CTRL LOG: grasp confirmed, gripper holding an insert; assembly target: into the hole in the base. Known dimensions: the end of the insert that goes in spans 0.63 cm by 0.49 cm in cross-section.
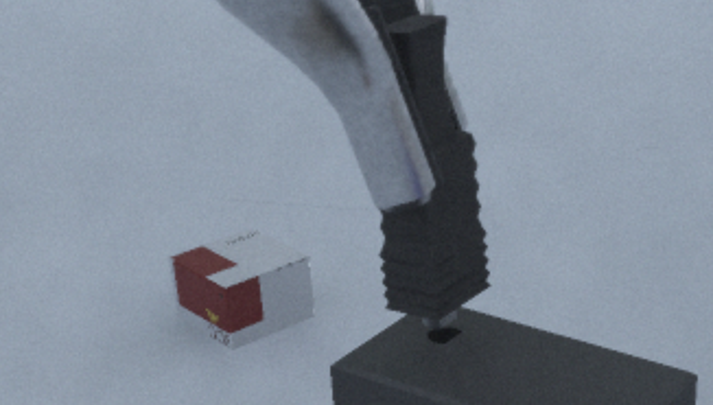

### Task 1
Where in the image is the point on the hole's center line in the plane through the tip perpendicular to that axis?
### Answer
[444, 319]
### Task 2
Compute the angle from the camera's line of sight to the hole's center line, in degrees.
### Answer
62
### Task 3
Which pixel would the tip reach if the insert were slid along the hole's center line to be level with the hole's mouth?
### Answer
[441, 338]
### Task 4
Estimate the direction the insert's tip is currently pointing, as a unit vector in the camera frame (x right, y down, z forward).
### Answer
[0.07, 0.88, 0.47]
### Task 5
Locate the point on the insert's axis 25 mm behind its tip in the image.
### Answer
[428, 190]
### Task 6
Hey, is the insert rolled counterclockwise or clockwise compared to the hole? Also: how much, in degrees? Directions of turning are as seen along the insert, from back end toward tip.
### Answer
Can't tell exactly from this view: probably between 14° clockwise and 16° counterclockwise. I'd look again from closer, or from another side.
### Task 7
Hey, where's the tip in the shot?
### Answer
[440, 322]
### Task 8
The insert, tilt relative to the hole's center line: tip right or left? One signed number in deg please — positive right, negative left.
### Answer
3
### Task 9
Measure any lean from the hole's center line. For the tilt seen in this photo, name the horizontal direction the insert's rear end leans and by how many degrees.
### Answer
Left, 3°
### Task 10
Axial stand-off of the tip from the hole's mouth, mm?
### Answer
3 mm
